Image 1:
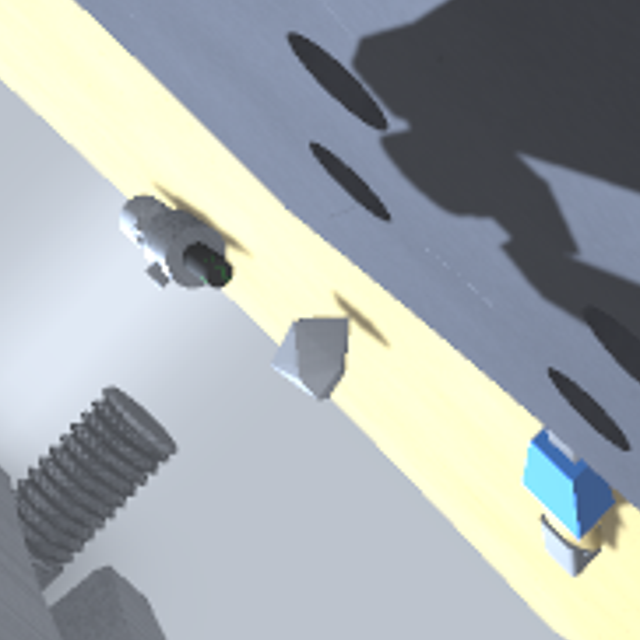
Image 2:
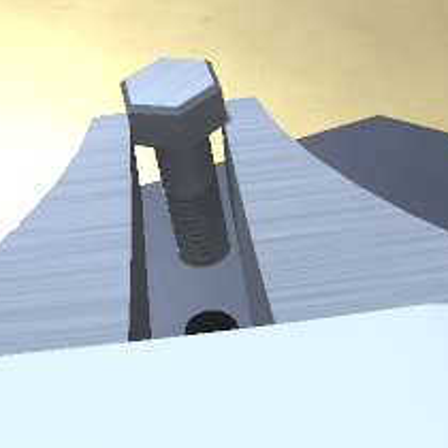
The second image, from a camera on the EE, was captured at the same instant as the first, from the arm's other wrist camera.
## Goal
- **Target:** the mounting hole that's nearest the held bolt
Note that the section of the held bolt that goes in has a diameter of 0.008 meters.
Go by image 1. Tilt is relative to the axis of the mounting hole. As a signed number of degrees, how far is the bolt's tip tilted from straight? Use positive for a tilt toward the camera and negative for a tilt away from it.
+8°
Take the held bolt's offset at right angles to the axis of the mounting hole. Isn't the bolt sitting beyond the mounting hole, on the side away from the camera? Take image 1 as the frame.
No
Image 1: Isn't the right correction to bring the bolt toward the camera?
No
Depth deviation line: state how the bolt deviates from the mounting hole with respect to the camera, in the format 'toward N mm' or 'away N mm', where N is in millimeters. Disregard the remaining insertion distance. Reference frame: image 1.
toward 4.0 mm
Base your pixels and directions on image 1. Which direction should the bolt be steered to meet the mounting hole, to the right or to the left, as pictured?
It should be steered to the left.
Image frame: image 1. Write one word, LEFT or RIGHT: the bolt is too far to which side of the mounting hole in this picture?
RIGHT
